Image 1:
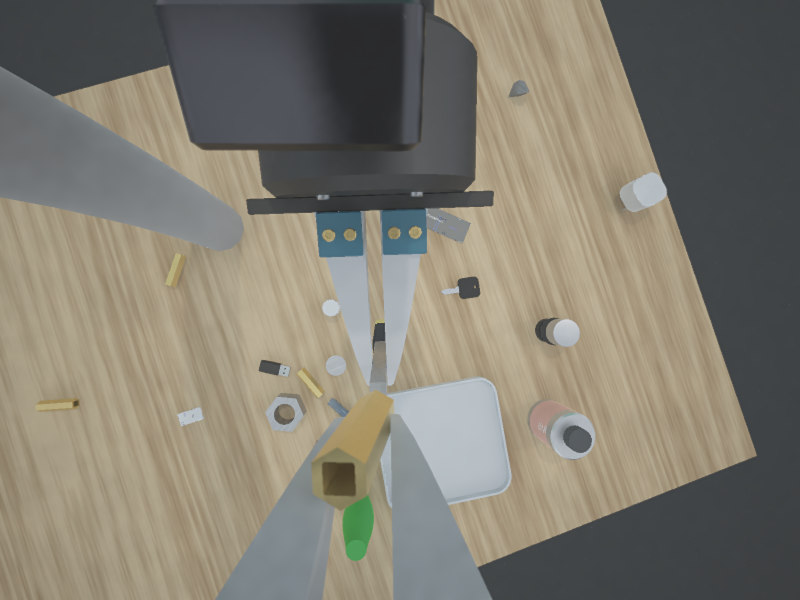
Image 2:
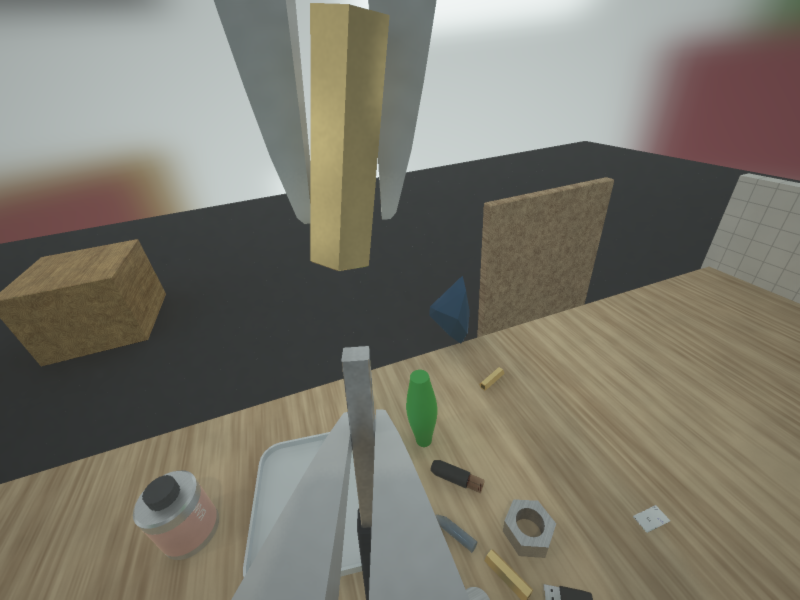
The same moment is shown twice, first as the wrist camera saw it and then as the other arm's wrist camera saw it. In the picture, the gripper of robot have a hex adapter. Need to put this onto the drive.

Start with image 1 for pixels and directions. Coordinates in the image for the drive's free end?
(378, 390)

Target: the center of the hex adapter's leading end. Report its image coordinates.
(376, 409)

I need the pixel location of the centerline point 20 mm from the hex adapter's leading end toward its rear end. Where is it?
(361, 437)

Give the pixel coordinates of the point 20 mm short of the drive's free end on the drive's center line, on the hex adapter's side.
(376, 415)

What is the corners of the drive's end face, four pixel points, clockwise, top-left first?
(369, 382), (386, 381), (387, 397), (370, 398)

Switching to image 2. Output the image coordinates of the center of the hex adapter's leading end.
(341, 258)

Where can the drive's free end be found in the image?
(355, 353)

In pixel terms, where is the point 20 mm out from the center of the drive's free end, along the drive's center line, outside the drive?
(347, 274)

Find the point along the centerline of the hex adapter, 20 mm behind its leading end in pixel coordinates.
(345, 152)

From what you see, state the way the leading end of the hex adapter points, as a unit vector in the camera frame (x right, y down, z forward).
[-0.11, 0.87, 0.48]

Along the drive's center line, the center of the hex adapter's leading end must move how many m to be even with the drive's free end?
0.0250 m

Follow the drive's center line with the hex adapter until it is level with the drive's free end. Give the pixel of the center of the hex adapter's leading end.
(352, 364)

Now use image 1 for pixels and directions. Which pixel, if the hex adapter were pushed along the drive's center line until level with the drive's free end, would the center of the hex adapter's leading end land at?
(378, 378)

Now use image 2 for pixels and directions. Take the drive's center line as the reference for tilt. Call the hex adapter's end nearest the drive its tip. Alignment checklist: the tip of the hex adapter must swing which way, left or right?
right

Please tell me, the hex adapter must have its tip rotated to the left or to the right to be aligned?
To the right.

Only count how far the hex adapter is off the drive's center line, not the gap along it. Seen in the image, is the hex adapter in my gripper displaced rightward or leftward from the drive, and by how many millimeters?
Leftward, 1.0 mm

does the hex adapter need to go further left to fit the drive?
no

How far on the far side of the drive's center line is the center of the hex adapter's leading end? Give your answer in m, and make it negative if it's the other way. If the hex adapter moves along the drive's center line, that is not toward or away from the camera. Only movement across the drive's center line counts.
-0.0044

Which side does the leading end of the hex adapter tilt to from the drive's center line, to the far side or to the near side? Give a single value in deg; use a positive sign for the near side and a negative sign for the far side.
-8

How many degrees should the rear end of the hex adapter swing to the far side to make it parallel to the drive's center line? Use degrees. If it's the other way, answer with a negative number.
8
